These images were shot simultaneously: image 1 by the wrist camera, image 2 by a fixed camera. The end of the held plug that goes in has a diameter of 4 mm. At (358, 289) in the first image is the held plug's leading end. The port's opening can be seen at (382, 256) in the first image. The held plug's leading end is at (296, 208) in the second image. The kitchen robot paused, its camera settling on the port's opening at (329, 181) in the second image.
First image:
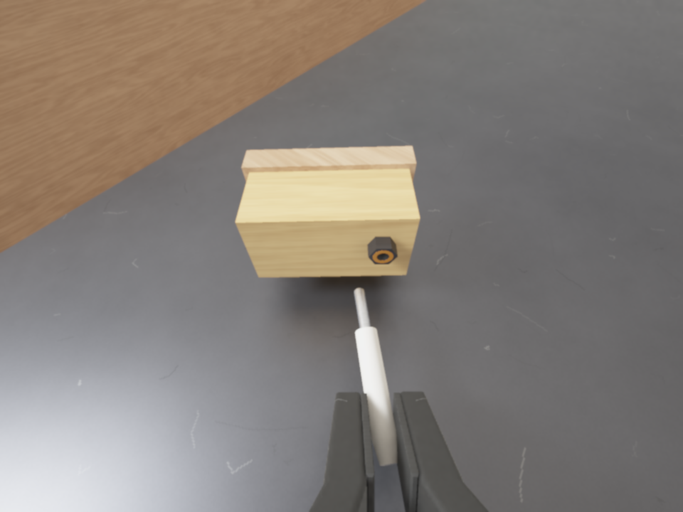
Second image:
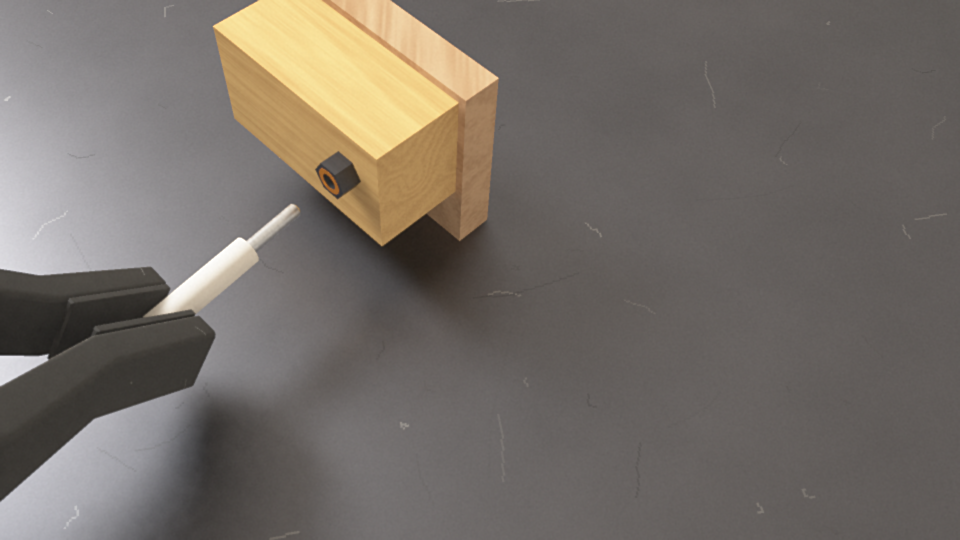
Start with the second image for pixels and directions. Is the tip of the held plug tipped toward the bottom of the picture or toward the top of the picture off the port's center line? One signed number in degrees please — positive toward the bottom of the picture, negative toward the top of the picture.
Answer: -5

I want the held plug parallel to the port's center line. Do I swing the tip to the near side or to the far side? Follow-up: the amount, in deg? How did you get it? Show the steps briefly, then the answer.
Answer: If it were straight, the held plug would be seen about 71° from end-on
It's seen about 67° from end-on
Its tail end leans 71 - 67 = 4° to the near side, so its tip points to the far side
Answer: Near side, 4°

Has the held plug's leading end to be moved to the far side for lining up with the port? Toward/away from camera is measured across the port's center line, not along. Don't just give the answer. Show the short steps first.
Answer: The second image: tip at (296, 208), port at (329, 181)
The first image: tip at (358, 289), port at (382, 256)
Let g be the gap along the axis, d the offset away from the second image's camera, and s the offset downward in the second image
s ≈ 1.1 mm
In the second image it looks 11.3 mm out along the axis: 0.93 g + 0.37 d = 11.3
In the first image it looks -11.0 mm across the axis (right is positive): -0.68 d + 0.73 s = -11.0
Solving: g = 5.2 mm, d = 17.4 mm
Answer: No
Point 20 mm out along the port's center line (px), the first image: (387, 304)
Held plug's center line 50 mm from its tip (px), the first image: (382, 429)
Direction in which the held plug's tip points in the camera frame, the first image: [-0.11, -0.79, 0.61]
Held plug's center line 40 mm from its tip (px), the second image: (183, 304)
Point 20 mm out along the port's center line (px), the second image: (266, 224)
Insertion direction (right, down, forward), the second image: [0.70, -0.56, 0.44]
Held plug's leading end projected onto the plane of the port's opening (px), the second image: (312, 198)
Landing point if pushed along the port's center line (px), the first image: (358, 278)

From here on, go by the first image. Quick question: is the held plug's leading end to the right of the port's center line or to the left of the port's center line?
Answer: Left
